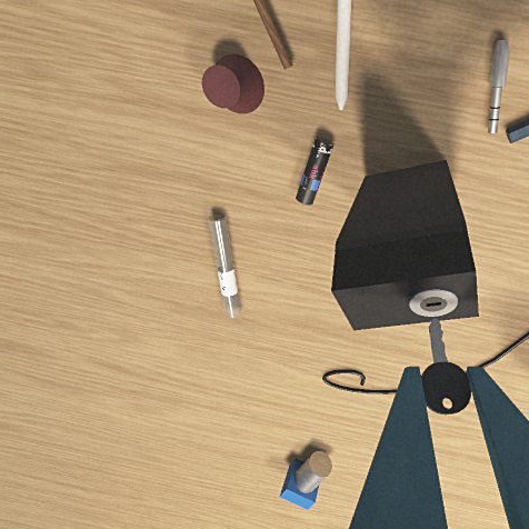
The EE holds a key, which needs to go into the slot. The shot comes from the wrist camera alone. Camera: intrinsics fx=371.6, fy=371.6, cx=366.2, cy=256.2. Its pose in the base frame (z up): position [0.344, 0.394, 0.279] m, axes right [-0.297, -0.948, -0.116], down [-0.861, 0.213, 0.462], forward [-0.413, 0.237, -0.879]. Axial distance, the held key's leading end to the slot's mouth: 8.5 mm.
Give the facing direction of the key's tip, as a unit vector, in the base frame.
[0.55, -0.02, -0.84]

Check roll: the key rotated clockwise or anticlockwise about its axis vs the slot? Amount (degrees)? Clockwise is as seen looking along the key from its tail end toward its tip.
Unclear from this view: somewhere between 34° clockwise and 2° anticlockwise. A closer look or another angle would help.

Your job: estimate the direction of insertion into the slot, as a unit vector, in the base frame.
[0.38, -0.03, -0.92]

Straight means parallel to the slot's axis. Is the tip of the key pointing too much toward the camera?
Yes

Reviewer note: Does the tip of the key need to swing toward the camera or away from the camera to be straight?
The tip needs to swing 11° away from the camera.

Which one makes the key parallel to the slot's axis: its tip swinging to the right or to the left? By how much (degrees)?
right, 2°

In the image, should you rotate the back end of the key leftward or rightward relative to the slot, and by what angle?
Leftward, 2°

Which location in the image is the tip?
(434, 319)

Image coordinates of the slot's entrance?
(433, 304)

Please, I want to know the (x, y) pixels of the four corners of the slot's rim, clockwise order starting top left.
(425, 303), (440, 301), (441, 304), (426, 306)

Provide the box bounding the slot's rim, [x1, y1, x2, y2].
[425, 301, 441, 306]

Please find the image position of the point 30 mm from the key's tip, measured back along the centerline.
(445, 392)

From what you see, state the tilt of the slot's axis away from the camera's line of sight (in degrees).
57°

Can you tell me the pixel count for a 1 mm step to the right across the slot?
2.3

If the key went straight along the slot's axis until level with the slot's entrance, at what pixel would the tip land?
(433, 302)
